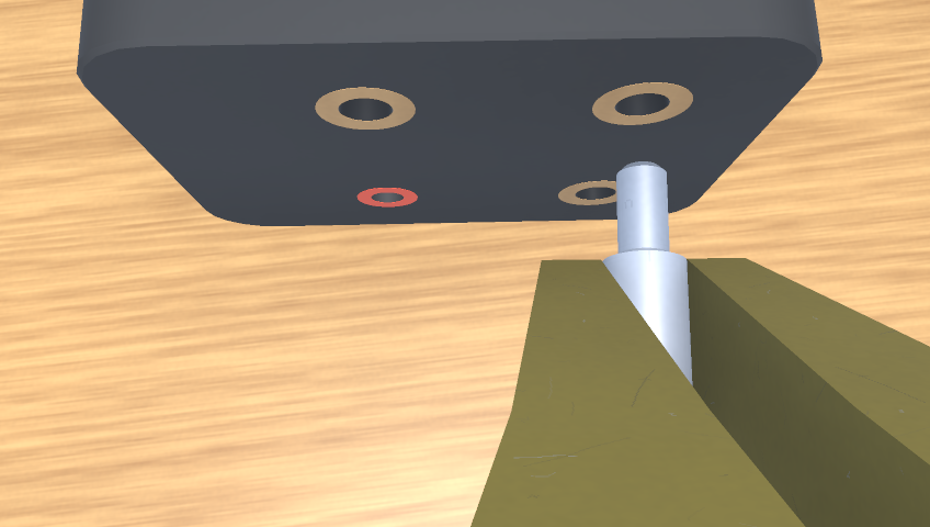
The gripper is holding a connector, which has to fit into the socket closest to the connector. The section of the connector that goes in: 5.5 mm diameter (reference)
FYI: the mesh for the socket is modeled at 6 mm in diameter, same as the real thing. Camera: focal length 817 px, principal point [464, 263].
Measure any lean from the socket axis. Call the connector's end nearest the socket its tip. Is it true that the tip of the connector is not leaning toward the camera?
Yes

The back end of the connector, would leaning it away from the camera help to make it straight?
Yes

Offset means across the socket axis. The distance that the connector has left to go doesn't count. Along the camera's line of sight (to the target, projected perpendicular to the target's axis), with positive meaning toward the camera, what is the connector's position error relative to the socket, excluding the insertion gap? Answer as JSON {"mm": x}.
{"mm": -3}

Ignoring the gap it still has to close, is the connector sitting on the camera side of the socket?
No

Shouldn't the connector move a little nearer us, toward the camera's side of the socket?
Yes

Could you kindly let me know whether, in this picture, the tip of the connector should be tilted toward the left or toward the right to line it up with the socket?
The tip should be tilted toward the left.

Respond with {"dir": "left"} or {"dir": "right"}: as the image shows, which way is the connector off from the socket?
{"dir": "left"}

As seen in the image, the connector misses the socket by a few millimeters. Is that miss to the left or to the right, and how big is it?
To the left, 1 mm
